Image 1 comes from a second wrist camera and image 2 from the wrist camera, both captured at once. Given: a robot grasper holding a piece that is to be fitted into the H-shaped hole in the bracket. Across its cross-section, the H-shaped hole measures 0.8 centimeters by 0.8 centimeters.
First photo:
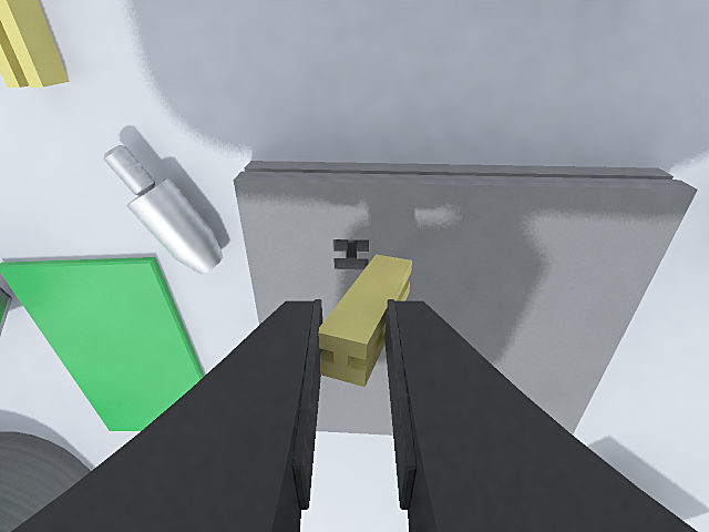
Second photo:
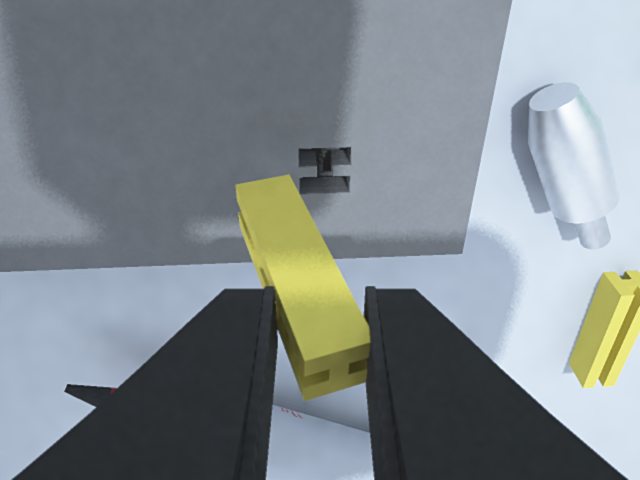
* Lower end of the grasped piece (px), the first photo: (392, 273)
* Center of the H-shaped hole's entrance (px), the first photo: (351, 255)
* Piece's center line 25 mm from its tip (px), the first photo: (352, 340)
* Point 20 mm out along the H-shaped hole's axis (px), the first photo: (343, 310)
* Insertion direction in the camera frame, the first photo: [0.06, -0.54, 0.84]
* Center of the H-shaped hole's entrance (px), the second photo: (324, 171)
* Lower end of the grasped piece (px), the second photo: (263, 201)
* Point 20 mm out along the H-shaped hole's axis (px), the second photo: (335, 248)
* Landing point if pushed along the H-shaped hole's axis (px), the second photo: (265, 175)
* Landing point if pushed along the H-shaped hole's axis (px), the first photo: (391, 255)

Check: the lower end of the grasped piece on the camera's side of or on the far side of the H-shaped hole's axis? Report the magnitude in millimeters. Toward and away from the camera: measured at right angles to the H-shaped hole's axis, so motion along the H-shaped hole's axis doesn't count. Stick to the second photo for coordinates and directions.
Far side, 0.2 mm

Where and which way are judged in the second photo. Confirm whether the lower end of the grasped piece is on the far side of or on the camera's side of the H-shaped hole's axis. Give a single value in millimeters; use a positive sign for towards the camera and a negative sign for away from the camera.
-0.2

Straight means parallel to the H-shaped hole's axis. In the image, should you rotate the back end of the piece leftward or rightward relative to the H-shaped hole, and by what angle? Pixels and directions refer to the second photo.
Leftward, 16°

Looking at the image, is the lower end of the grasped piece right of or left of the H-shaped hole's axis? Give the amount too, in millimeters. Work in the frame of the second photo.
Left, 9.3 mm

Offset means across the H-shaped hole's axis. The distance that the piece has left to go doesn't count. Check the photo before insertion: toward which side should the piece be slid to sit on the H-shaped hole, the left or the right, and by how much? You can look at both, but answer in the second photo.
The right, 9.3 mm

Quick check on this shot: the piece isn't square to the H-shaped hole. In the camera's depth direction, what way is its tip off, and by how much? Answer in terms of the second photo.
Toward the camera, 8°

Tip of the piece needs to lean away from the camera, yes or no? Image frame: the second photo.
Yes
